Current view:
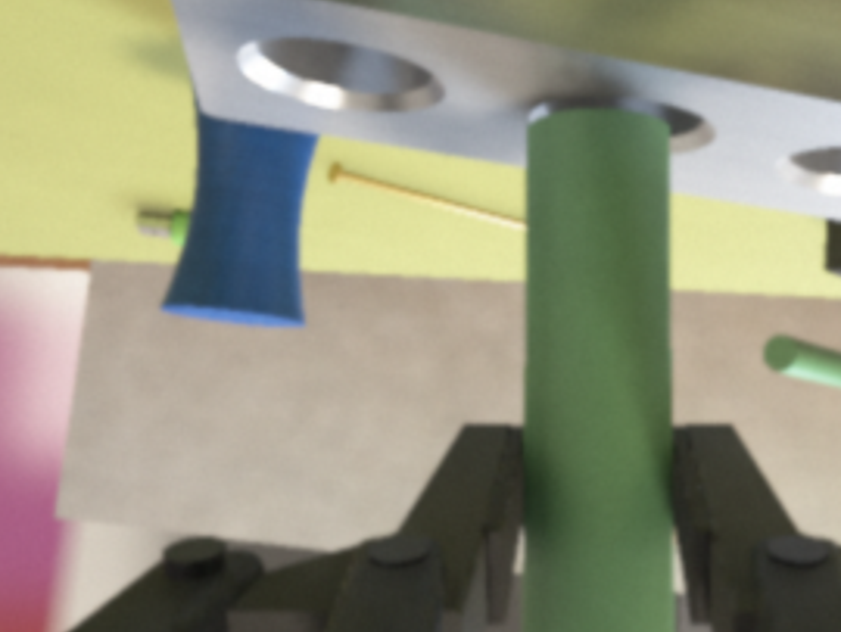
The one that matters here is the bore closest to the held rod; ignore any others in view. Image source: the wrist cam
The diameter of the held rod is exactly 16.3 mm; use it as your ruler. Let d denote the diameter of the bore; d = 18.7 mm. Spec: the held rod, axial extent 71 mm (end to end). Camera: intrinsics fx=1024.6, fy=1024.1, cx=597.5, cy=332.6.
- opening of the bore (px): (622, 128)
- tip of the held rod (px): (598, 132)
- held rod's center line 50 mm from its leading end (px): (598, 582)
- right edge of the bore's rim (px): (702, 135)
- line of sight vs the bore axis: 72°
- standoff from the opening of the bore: 1.9 mm
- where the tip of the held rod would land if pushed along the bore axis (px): (599, 115)
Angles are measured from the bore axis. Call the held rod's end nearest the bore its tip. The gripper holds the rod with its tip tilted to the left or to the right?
The tip is tilted to the left.
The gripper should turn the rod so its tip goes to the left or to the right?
So the tip goes to the right.
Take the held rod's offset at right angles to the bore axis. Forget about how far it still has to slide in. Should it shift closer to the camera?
No
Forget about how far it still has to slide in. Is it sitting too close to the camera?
Yes
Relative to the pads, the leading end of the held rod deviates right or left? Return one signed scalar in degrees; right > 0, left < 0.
0
